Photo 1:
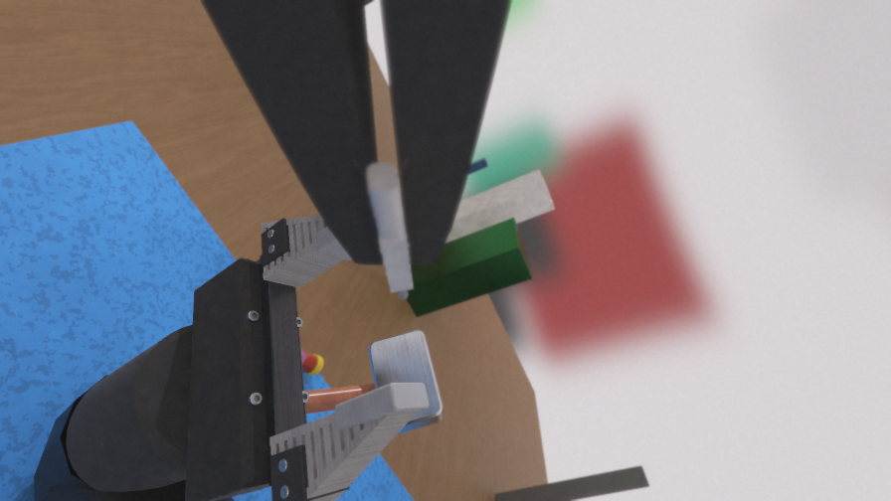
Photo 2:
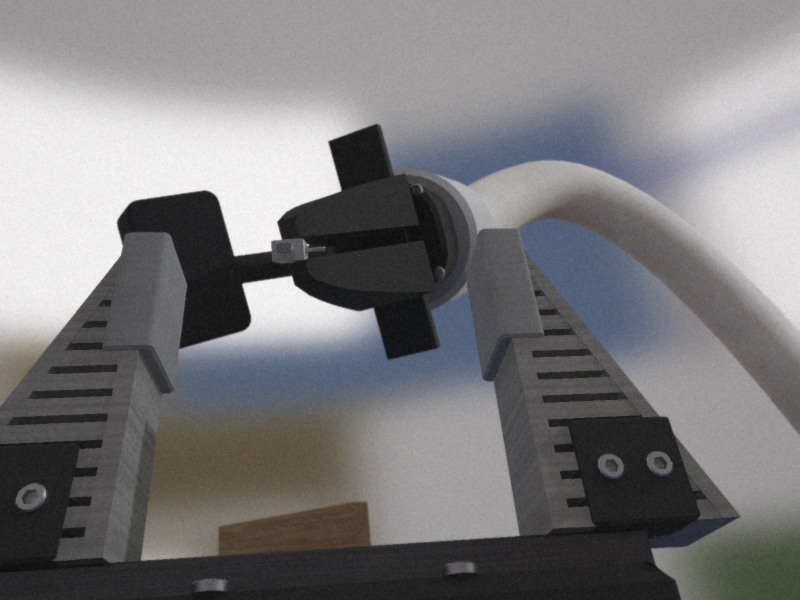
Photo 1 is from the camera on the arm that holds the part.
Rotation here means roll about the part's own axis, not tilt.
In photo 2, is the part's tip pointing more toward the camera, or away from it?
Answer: toward
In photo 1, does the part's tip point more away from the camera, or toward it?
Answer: away
